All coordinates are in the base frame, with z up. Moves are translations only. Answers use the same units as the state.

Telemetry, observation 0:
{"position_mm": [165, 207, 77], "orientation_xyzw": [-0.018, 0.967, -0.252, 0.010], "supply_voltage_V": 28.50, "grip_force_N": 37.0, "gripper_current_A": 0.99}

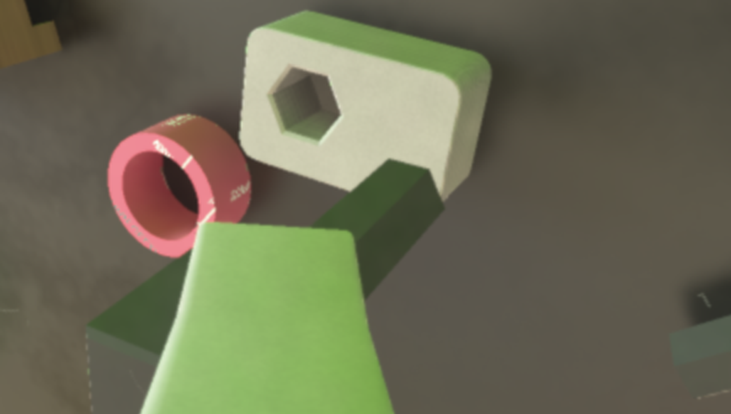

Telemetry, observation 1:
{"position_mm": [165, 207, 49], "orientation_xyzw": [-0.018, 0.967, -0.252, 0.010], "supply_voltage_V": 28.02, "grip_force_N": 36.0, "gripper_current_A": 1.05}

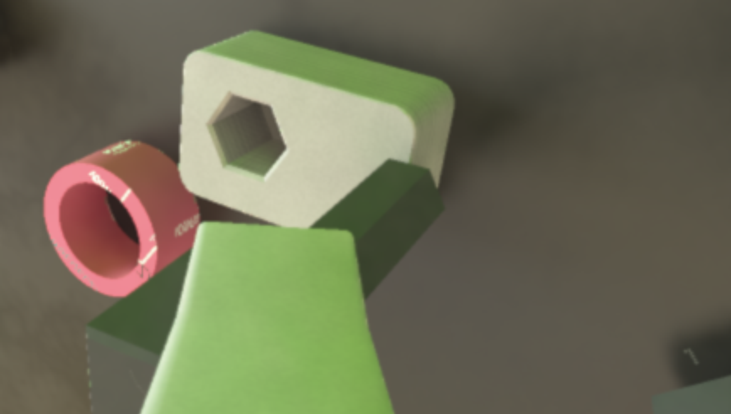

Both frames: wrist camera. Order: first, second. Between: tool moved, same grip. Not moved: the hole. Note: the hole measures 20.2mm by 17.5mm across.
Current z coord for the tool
49 mm
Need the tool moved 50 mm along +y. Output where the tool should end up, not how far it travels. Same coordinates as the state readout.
[165, 257, 49]
